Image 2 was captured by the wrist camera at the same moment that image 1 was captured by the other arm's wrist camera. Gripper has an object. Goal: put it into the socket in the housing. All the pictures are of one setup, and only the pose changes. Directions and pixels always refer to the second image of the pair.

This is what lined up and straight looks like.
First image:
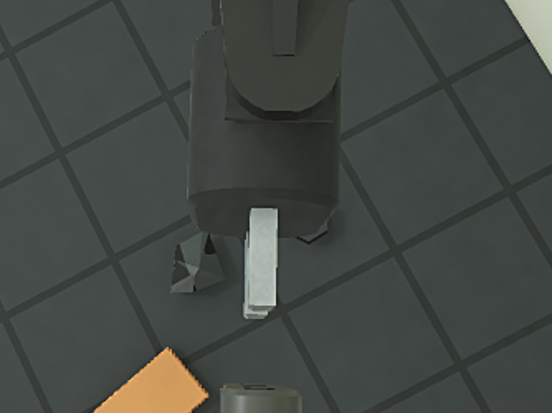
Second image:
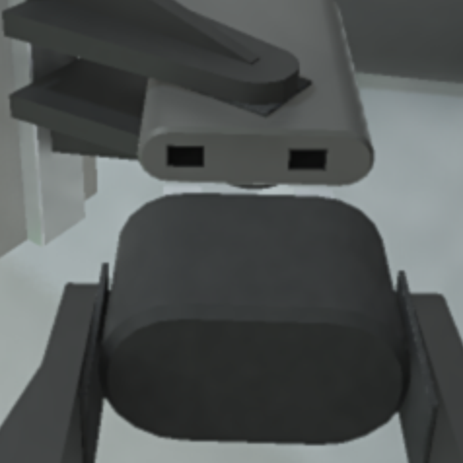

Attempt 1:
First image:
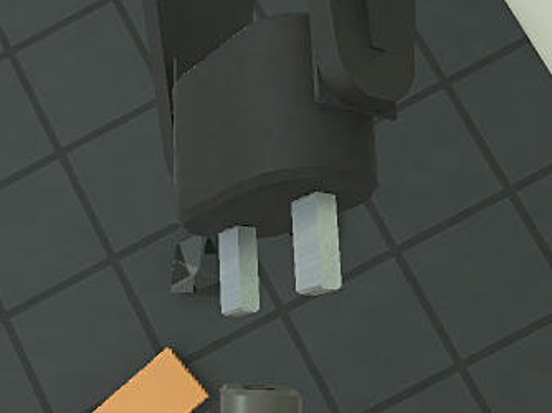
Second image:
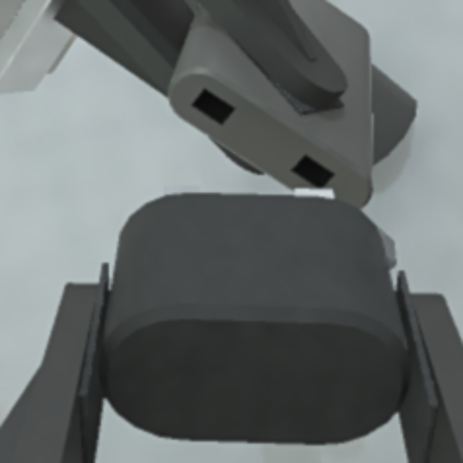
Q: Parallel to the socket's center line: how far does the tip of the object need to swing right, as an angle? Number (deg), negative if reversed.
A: 7
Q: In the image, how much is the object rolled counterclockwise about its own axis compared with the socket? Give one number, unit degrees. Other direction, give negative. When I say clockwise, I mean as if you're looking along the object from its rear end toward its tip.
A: 33
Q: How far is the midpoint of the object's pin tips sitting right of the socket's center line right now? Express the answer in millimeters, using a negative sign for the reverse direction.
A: -1
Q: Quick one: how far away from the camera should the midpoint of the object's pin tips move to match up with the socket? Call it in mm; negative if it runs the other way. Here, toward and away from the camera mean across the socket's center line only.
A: -3
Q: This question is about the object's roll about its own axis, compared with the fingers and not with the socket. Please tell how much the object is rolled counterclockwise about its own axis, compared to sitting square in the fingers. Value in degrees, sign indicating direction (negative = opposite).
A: 0
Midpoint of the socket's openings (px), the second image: x=263, y=139
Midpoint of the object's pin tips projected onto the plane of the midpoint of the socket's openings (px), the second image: x=255, y=152

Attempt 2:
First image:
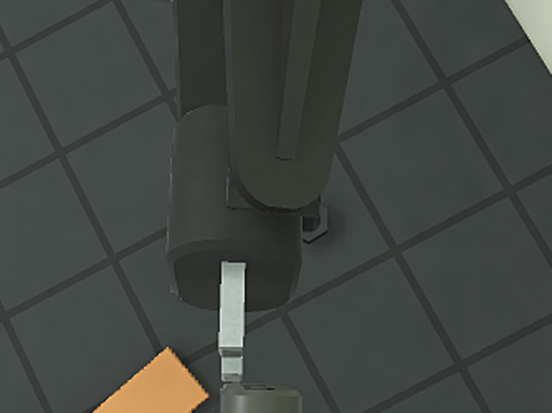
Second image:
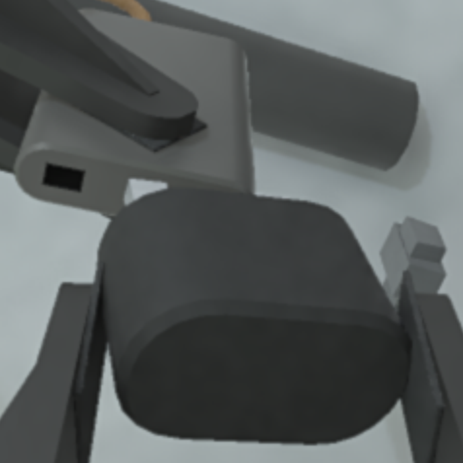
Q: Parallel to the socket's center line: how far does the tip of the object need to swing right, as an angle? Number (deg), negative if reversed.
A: 12
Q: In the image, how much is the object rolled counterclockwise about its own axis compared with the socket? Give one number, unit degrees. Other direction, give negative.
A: -1
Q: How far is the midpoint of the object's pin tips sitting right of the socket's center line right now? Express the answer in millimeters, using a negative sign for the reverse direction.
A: 14
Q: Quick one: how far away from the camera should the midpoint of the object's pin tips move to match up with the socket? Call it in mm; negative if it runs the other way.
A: 2
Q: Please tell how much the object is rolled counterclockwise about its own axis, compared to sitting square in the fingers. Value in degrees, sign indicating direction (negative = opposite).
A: -14
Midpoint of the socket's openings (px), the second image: x=126, y=190
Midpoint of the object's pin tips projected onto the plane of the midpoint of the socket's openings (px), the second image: x=207, y=186

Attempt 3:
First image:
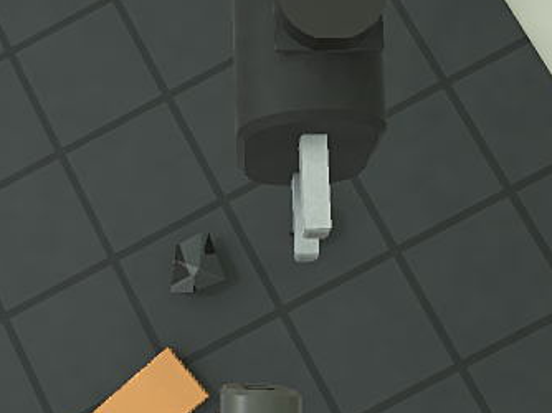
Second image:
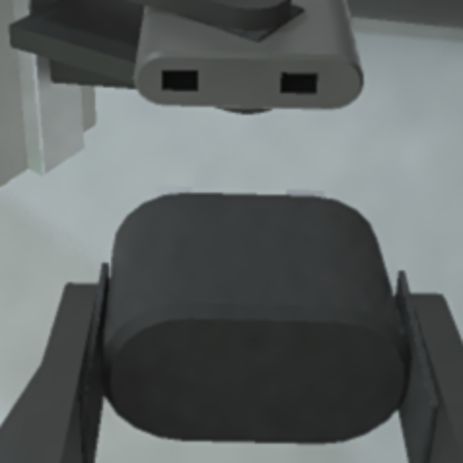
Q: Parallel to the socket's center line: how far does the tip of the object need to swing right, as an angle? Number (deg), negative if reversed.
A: 3
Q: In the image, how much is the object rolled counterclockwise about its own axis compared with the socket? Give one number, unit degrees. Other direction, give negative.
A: -2
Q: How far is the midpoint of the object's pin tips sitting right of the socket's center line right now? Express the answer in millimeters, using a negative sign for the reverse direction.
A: 0
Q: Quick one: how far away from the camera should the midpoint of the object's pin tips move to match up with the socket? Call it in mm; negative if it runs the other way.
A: -9
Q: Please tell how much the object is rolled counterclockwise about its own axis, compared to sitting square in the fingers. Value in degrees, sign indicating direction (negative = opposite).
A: -2
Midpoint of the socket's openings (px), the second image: x=239, y=82
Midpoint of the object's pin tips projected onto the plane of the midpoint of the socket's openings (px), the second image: x=237, y=121

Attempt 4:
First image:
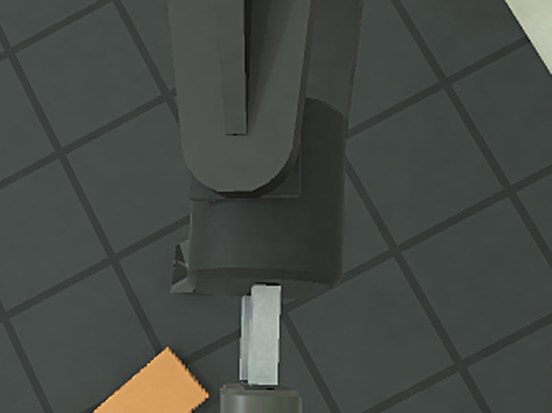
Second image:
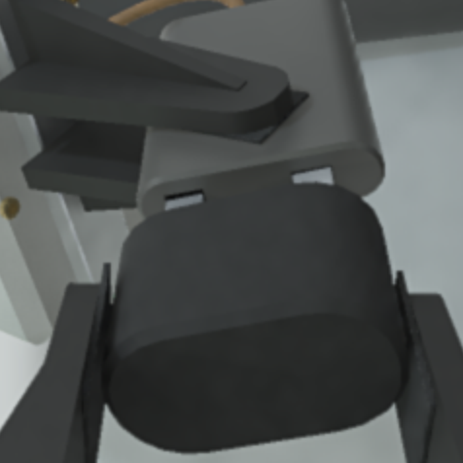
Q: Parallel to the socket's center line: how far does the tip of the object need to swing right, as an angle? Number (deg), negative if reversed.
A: 0
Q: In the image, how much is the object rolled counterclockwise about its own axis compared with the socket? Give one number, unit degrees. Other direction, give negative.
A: 2
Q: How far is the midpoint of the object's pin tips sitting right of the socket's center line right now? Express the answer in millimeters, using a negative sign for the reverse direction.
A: 0
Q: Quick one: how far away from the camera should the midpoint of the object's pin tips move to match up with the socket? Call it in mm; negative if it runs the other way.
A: 0
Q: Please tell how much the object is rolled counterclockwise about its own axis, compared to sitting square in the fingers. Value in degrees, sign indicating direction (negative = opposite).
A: 17
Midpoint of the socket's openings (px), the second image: x=249, y=191
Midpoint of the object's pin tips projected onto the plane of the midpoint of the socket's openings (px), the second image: x=250, y=191

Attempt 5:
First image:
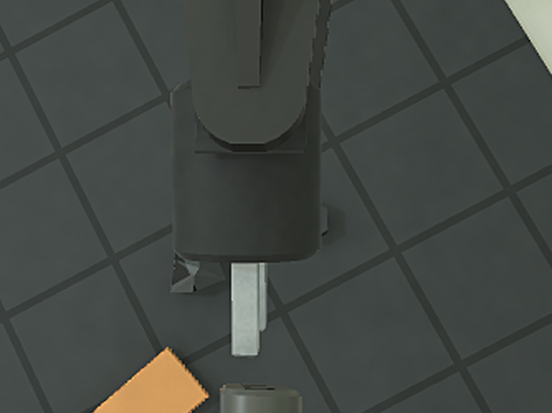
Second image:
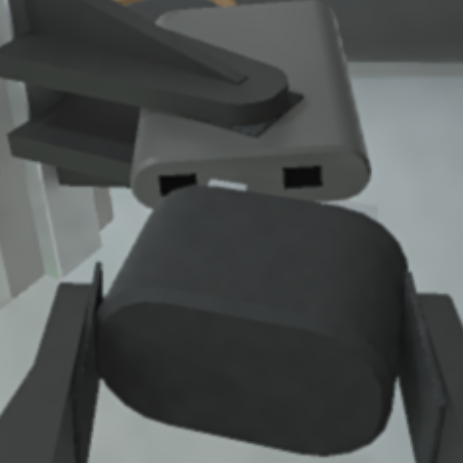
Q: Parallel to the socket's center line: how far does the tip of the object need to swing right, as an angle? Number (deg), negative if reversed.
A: -13
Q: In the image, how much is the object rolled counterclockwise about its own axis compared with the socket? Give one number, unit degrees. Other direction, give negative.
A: -6
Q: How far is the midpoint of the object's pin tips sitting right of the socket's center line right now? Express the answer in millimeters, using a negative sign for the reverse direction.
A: 9
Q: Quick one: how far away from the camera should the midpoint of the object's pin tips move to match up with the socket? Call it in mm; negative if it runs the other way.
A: 1
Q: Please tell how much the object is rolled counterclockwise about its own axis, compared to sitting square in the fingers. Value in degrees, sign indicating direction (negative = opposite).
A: 0
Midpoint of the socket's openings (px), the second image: x=240, y=181
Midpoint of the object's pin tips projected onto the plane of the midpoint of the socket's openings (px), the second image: x=289, y=174
